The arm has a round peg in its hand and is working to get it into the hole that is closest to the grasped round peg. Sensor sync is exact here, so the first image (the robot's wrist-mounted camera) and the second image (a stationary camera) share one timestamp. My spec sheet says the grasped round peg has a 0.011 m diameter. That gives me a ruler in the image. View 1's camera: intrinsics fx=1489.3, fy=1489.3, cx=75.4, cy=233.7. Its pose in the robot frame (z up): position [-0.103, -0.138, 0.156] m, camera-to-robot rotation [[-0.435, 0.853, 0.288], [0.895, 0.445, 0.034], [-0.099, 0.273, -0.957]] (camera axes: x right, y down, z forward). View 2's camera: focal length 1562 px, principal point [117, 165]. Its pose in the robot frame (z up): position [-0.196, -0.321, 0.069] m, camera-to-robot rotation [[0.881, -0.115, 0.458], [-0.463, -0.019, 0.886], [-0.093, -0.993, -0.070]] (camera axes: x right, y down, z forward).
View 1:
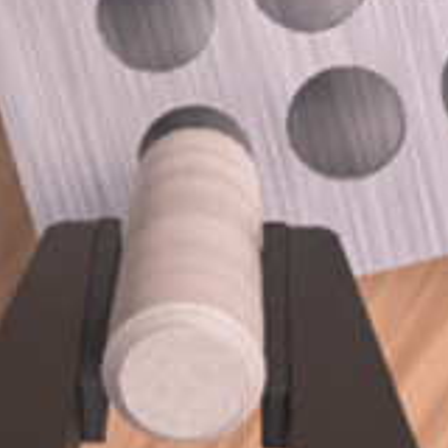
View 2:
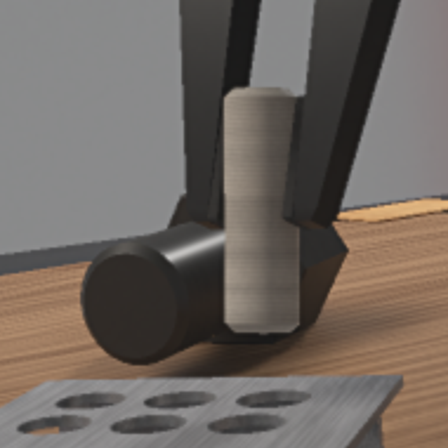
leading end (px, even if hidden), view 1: [196, 181]
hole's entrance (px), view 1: [194, 162]
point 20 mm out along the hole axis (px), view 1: [189, 216]
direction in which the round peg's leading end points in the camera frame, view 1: [0.10, -0.41, 0.91]
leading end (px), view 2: [262, 331]
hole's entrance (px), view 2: [273, 398]
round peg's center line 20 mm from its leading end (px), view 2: [261, 197]
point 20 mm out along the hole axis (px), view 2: [261, 266]
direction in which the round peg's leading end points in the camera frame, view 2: [0.00, 1.00, -0.05]
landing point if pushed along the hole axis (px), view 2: [268, 399]
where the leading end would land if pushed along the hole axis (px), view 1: [198, 155]
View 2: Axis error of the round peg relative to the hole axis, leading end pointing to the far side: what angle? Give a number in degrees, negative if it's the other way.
-7.2
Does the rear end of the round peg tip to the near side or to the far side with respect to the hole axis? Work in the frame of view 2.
far side
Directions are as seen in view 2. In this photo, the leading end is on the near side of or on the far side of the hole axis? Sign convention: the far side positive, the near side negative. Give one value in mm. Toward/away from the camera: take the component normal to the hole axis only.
-0.4
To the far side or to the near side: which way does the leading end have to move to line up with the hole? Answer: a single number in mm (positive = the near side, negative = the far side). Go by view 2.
-0.4
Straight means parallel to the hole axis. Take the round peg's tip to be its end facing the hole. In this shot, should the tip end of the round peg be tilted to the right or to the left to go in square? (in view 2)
It should be tilted to the right.
